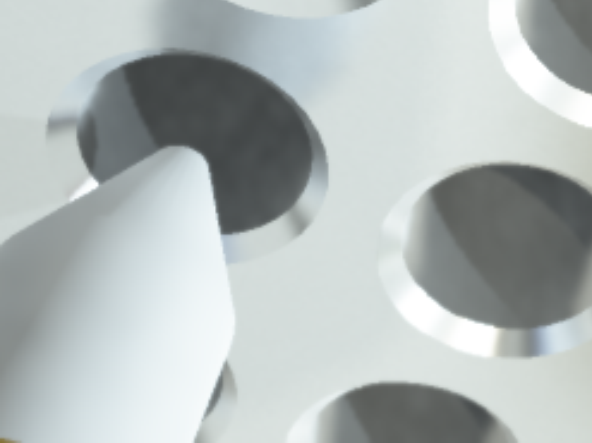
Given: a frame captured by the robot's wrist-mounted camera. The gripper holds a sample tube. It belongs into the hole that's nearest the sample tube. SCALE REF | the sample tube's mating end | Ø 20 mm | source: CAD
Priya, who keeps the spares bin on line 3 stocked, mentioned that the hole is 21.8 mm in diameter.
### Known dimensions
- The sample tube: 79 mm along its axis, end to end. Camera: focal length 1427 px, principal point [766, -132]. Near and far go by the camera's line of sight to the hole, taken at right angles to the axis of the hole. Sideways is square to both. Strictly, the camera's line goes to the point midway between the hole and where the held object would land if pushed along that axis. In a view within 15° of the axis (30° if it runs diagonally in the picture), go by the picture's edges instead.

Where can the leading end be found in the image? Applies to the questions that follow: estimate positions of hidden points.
[180, 167]
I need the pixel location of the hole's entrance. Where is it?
[188, 161]
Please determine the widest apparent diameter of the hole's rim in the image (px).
242 px
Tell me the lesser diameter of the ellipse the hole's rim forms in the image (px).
177 px
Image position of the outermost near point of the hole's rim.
[230, 79]
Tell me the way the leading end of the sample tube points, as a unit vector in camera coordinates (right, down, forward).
[-0.04, -0.46, 0.88]
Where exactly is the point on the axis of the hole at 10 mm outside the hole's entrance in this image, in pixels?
[151, 235]
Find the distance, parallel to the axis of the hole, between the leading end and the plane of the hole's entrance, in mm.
2 mm
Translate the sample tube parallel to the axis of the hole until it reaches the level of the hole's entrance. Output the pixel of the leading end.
[186, 154]
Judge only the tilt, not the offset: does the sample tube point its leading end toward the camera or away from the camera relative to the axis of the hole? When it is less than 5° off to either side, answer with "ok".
ok
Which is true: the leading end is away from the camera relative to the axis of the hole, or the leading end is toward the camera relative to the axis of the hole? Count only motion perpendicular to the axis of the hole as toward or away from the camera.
toward
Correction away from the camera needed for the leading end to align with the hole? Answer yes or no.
yes
